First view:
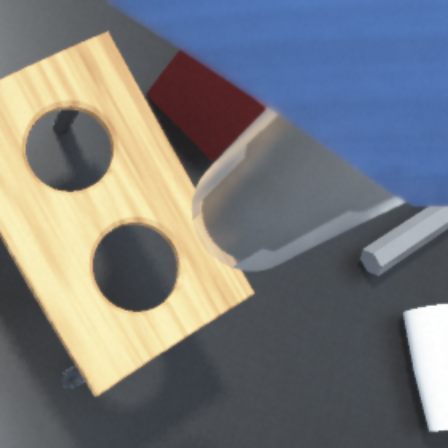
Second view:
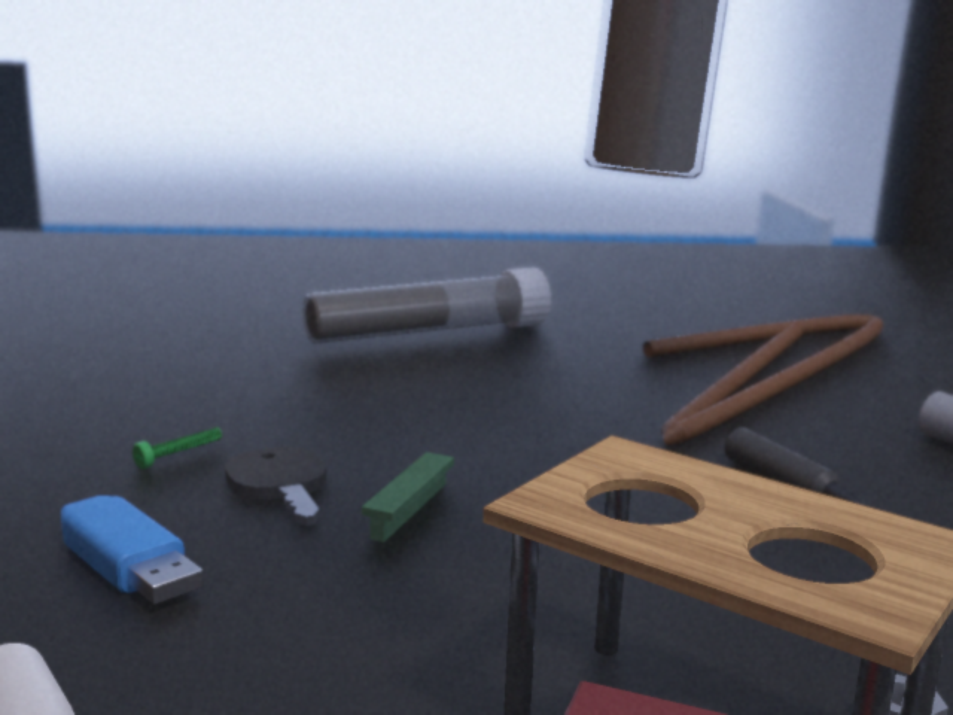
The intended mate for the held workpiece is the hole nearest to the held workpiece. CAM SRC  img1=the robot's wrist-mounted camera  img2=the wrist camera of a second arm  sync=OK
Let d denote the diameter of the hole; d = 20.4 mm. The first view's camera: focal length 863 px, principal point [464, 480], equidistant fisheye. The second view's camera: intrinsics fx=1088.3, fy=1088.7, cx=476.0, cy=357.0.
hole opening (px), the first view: [138, 265]
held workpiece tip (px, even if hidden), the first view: [248, 213]
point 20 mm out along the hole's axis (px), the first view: [163, 244]
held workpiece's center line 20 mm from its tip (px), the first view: [290, 182]
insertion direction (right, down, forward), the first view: [-0.59, -0.02, 0.81]
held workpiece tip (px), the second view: [641, 172]
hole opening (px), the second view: [641, 496]
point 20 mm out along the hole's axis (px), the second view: [650, 390]
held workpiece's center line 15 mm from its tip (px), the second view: [654, 78]
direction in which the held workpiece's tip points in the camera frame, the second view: [-0.10, 0.97, 0.23]
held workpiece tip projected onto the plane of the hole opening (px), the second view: [617, 492]
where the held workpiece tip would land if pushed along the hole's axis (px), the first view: [151, 280]
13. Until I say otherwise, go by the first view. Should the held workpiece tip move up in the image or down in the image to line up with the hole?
up
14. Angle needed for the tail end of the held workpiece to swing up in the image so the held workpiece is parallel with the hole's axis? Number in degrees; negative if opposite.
3
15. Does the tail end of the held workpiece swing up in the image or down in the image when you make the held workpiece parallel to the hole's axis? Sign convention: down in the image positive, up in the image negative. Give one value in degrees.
-3
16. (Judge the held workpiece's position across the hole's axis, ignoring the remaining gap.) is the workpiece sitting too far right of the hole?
yes
